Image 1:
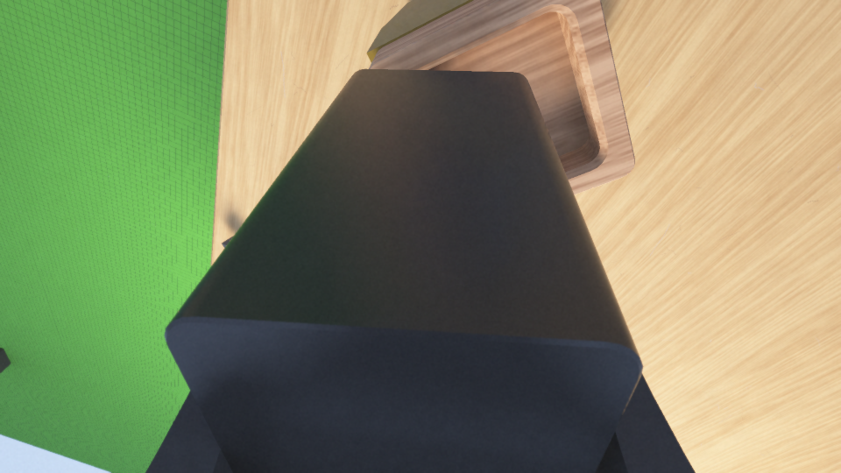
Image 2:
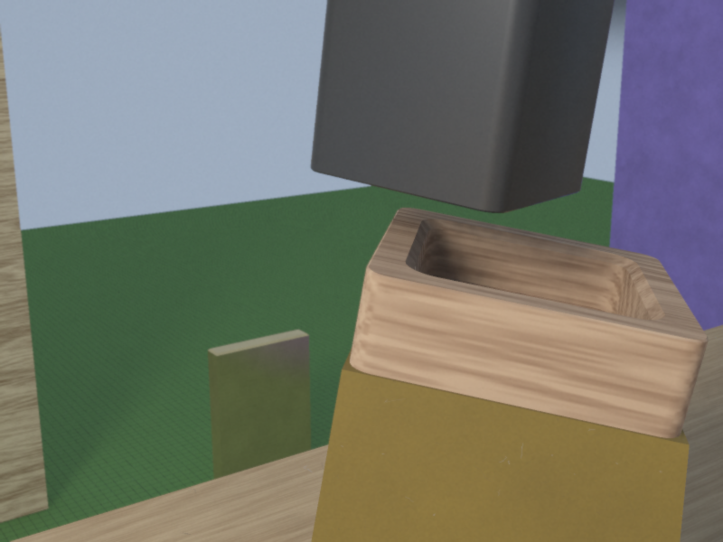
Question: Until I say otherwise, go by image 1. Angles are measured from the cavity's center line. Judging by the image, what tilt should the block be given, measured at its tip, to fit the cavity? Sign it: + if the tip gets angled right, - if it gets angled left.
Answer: -3.3°
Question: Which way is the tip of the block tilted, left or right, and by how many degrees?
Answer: Right, 3.3 degrees
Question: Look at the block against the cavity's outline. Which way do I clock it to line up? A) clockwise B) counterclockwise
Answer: B
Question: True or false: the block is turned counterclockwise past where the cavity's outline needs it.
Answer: False
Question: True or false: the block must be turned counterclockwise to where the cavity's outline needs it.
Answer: True
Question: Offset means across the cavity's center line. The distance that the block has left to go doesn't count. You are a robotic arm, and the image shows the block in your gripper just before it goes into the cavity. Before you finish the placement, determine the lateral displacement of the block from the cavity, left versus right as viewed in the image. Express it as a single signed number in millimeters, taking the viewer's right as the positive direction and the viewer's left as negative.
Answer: -22.4 mm
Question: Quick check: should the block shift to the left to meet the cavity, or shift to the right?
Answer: It should shift to the right.
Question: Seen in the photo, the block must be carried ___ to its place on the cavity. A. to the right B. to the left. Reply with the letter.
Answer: A
